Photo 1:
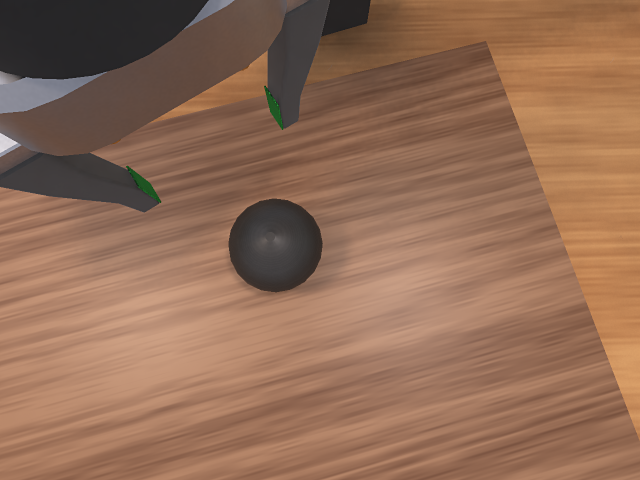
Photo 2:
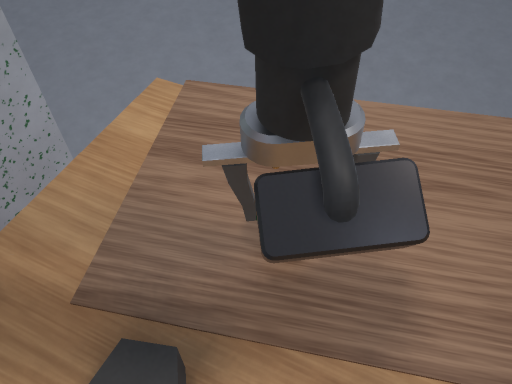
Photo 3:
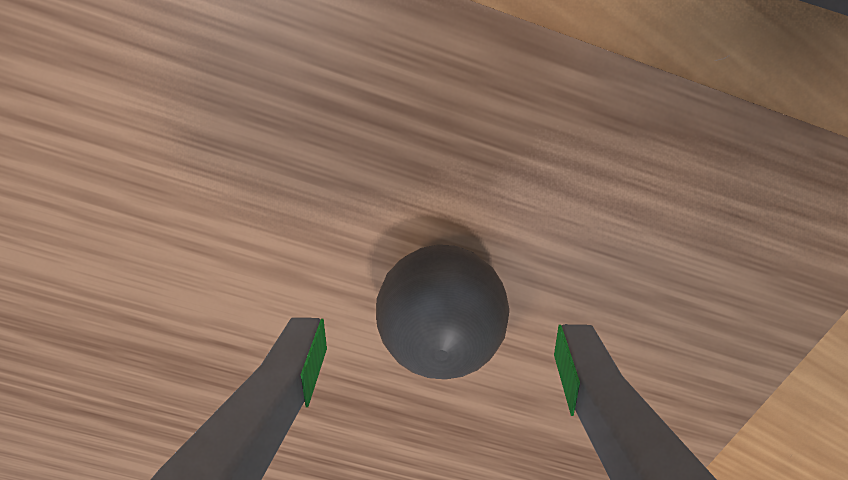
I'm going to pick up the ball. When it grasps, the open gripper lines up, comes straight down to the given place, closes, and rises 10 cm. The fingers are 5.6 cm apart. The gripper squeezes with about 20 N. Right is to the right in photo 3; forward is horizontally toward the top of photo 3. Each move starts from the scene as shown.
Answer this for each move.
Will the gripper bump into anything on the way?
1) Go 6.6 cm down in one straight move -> No.
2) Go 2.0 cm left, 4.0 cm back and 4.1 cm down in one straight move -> Yes.
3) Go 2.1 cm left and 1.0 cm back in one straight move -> No.
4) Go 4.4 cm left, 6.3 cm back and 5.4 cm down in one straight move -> Yes.
